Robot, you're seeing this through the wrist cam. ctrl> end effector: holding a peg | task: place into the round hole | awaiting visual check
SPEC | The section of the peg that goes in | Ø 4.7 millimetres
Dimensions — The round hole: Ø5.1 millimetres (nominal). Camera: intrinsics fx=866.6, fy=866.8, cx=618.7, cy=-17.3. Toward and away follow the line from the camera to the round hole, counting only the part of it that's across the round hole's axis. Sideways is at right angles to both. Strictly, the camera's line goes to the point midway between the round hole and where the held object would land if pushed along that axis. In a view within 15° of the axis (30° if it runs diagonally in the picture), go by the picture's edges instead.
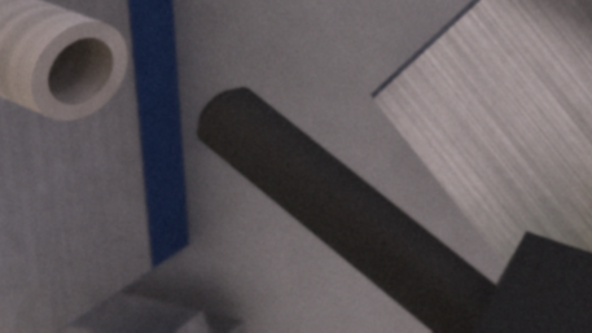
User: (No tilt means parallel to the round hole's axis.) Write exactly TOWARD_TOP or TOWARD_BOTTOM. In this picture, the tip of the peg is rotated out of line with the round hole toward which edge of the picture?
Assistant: TOWARD_TOP
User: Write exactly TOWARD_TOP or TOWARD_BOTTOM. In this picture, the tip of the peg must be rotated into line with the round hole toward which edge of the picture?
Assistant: TOWARD_BOTTOM
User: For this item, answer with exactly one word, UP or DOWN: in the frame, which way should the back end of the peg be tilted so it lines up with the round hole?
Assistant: UP
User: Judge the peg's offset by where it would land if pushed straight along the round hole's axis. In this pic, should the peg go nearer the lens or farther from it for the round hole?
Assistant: Nearer
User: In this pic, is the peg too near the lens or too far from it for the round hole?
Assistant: Too far
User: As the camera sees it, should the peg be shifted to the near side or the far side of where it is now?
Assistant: the near side
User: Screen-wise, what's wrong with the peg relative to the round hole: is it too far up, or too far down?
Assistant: It's too far up on the screen.
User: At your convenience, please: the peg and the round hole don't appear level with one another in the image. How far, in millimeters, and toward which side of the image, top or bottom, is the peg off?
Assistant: Toward the top, 1 mm
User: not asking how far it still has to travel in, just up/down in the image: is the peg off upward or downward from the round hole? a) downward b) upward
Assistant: b
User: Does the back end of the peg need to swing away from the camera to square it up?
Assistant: No
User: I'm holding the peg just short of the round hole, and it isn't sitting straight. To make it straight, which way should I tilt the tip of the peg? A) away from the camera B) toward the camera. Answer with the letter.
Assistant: A
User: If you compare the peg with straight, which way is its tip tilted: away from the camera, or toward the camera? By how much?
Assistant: Toward the camera, 13 degrees
